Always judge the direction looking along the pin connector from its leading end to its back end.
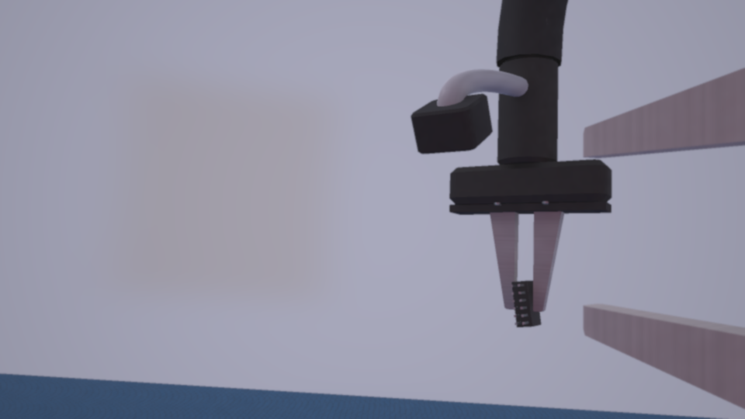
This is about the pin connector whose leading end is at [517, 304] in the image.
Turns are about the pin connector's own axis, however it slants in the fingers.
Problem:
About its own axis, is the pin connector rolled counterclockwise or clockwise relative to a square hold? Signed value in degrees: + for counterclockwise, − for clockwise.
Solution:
+8

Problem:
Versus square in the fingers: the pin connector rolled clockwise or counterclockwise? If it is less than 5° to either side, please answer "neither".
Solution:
Counterclockwise
